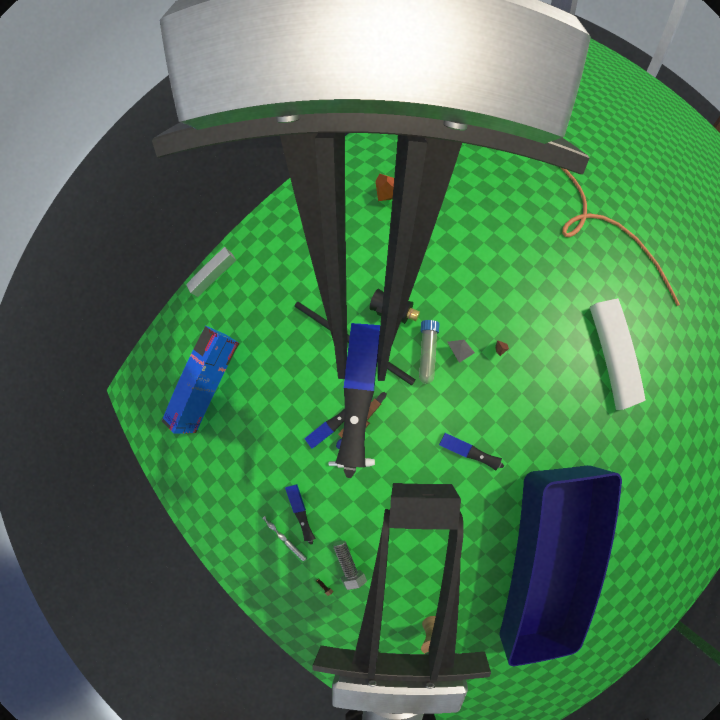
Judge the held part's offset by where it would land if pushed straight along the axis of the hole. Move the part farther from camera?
No

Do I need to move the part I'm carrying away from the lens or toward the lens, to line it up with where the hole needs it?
I need to move it toward the lens.

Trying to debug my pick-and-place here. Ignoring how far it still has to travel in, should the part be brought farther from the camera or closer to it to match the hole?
Closer

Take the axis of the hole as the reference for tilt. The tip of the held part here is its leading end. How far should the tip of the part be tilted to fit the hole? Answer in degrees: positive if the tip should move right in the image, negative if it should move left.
+4°

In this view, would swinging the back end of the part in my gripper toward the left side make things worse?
No

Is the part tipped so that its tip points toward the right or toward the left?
Its tip points toward the left.

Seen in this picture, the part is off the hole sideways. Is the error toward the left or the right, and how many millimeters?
Toward the left, 38.7 mm

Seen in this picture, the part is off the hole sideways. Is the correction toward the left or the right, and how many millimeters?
Toward the right, 38.7 mm

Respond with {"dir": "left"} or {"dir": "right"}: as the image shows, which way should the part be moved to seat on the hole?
{"dir": "right"}
